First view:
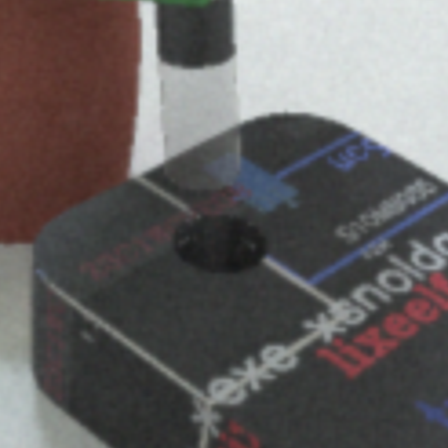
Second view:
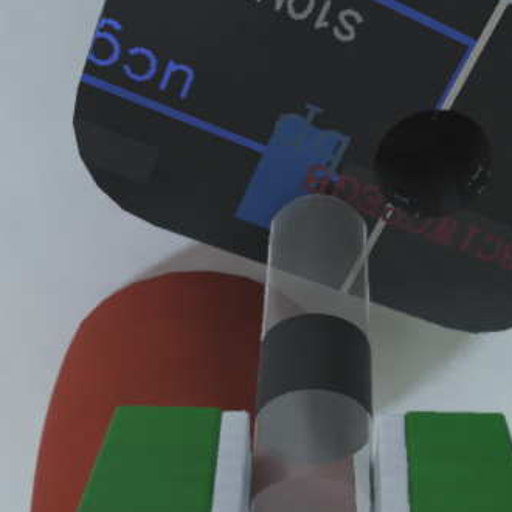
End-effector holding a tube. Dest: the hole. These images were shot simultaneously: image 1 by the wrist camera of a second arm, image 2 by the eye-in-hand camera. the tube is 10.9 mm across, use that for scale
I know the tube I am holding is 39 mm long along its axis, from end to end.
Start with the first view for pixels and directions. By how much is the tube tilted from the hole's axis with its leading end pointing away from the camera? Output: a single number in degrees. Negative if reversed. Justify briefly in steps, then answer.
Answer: If it were straight, the tube would be seen about 55° from end-on
It's seen about 63° from end-on
Its rear end leans 63 - 55 = 8° away from the camera, so its leading end points toward the camera
=> -8
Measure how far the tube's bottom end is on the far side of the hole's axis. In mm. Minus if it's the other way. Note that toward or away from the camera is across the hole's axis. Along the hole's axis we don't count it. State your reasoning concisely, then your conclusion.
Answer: The first view: leading end at [203, 175], hole at [220, 243]
The second view: leading end at [319, 229], hole at [433, 165]
Let g be the gap along the axis, d the offset away from the first view's camera, and s the offset to the right in the first view
s ≈ -3.3 mm
In the first view it looks 9.5 mm out along the axis: 0.8 g + 0.61 d + 0.01 s = 9.5
In the second view it looks -14.6 mm across the axis (right is positive): -1.0 d + 0.09 s = -14.6
Solving: g = 1.0 mm, d = 14.3 mm
=> 14.3
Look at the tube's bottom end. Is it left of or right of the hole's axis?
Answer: Left
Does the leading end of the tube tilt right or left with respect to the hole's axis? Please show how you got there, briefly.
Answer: Leading end at [203, 175]
20 mm back along its center line: [196, 48]
If it were straight, that would be at [214, 57]
The difference has a component of 19.0 px left
At about 7.2 px/mm, that's 19.0 / 7.2 = 2.6 mm
Its rear end leans asin(2.6 / 20) = 7° that way, so its leading end points right
=> Right
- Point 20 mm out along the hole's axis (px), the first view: [233, 122]
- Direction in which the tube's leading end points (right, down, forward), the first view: [0.07, 0.86, 0.50]
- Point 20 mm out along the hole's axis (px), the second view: [467, 260]
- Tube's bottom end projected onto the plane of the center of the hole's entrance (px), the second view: [318, 224]
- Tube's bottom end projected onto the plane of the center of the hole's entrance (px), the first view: [202, 181]
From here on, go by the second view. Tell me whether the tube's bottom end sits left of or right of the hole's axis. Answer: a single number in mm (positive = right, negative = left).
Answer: -14.2
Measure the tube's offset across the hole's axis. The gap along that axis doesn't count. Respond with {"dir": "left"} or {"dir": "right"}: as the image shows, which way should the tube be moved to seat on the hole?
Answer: {"dir": "right"}
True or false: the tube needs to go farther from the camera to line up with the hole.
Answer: False
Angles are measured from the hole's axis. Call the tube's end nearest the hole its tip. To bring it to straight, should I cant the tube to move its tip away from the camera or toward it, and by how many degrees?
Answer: Tip away from the camera, 8°
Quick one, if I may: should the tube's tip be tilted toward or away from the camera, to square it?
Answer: Away
